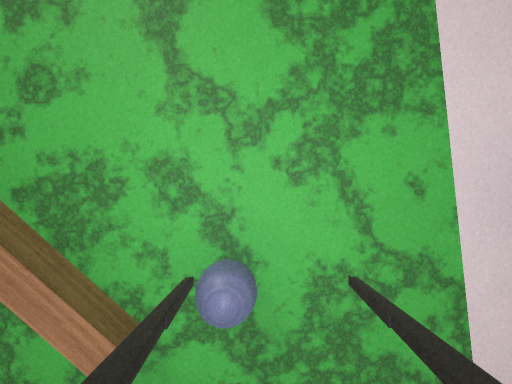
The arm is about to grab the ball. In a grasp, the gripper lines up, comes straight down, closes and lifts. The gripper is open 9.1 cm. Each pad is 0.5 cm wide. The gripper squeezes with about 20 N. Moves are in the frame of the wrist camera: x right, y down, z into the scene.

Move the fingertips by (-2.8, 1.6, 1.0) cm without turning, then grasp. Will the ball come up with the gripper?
Yes.

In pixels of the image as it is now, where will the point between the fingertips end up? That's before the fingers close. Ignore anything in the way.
(227, 297)

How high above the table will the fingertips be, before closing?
2.2 cm
